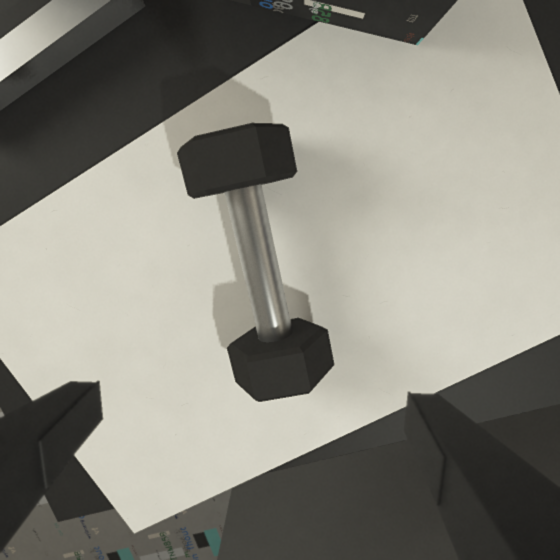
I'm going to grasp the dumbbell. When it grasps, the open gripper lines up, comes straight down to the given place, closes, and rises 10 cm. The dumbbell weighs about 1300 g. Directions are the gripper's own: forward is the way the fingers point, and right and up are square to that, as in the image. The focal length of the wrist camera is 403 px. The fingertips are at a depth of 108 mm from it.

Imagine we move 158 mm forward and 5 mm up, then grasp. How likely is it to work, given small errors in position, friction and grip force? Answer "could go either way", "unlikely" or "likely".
unlikely

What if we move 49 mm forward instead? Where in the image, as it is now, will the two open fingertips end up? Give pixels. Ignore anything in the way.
[160, 334] and [371, 341]

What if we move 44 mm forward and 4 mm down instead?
[156, 348] and [373, 355]
